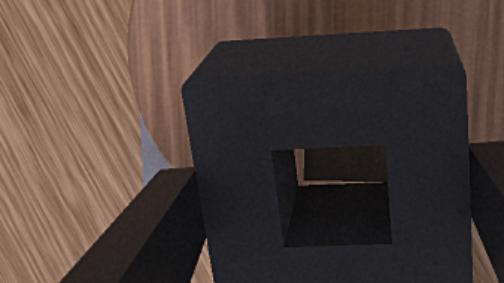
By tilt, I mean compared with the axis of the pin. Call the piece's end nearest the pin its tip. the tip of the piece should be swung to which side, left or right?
left

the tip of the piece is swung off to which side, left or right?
right

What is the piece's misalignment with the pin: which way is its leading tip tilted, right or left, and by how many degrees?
Right, 4.4 degrees

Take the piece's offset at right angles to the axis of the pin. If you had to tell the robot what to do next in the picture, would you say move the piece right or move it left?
I'd say move it right.

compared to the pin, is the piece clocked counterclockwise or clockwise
counterclockwise

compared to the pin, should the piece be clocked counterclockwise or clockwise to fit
clockwise

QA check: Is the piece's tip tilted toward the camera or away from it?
The tip is tilted 5.8° toward the camera.

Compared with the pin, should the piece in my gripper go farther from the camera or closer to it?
It should go farther from the camera.
